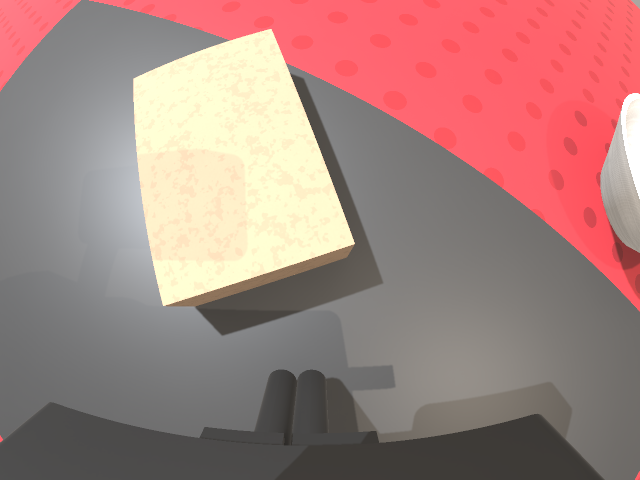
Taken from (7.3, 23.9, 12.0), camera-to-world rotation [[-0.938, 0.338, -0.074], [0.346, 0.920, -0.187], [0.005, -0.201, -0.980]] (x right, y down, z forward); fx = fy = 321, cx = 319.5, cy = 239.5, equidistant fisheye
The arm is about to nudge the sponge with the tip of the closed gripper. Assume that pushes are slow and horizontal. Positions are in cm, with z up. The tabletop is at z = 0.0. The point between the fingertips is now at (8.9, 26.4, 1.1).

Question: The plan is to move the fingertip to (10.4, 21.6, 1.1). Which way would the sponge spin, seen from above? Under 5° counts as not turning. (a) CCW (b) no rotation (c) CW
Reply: c

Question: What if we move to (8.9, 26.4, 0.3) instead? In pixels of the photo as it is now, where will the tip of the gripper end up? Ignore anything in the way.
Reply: (299, 382)

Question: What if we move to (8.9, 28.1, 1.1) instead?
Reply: (314, 429)

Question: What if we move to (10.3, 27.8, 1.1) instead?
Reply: (275, 432)
